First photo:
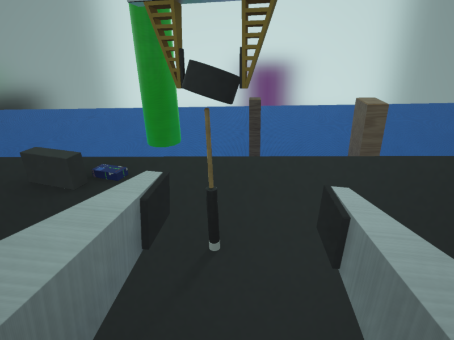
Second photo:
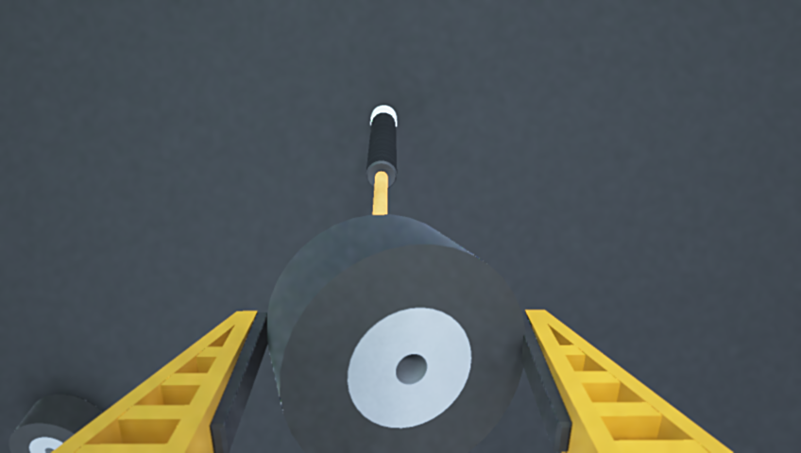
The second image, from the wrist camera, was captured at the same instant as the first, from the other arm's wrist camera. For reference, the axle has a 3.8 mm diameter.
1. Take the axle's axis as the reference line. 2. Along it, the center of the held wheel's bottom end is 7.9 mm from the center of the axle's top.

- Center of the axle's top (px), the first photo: [206, 107]
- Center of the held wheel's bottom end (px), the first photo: [207, 96]
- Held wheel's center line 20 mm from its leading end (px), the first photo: [215, 69]
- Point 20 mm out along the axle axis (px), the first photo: [205, 79]
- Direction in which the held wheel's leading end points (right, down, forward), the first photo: [-0.31, 0.92, 0.24]
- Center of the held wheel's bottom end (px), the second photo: [374, 317]
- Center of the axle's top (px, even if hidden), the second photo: [376, 304]
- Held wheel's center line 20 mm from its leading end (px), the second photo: [411, 368]
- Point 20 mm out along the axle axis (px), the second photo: [373, 375]
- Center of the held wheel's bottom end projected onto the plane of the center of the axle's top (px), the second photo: [375, 292]
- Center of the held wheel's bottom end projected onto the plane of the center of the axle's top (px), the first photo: [207, 107]

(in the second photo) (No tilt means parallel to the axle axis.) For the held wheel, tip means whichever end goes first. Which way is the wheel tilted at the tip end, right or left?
Left

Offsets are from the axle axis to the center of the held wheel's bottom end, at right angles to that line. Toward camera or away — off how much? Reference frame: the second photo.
3 mm toward the camera.

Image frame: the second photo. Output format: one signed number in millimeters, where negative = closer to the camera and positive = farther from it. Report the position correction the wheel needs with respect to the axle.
3

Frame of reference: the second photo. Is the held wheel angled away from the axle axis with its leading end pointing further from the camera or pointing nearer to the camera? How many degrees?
Further, 14 deg

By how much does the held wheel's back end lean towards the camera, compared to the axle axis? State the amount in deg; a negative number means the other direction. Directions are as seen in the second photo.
14

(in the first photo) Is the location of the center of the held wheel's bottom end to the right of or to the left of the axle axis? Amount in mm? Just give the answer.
Right, 1 mm
